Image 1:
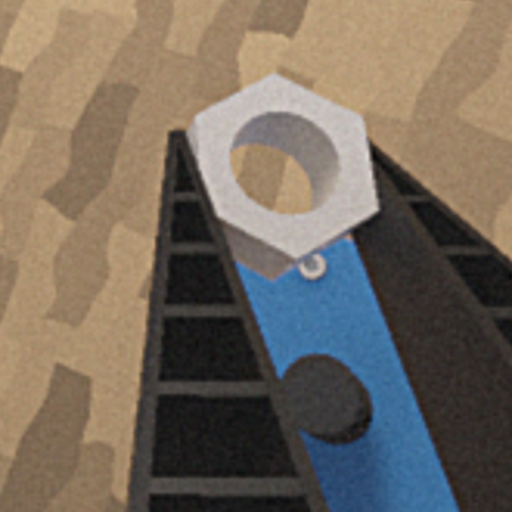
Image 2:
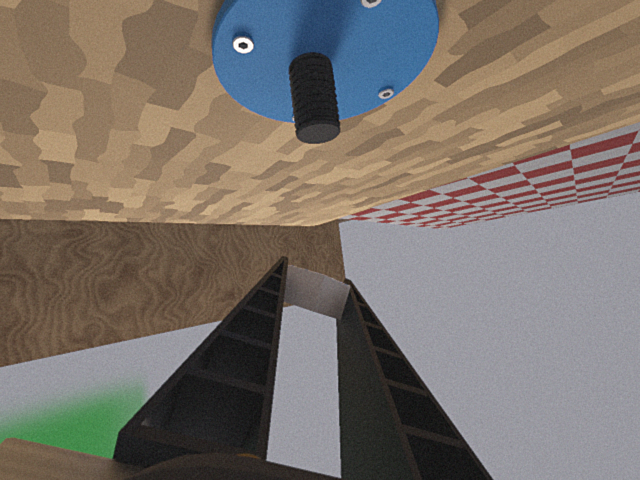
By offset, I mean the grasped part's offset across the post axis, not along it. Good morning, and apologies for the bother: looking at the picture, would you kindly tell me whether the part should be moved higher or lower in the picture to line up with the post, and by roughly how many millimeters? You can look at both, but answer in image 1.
Lower, by 26.4 mm
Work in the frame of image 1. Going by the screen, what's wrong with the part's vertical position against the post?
It's high
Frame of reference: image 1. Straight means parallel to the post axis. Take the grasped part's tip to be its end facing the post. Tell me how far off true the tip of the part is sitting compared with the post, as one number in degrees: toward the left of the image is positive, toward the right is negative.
25.5°
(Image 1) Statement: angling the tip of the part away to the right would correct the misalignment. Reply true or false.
true
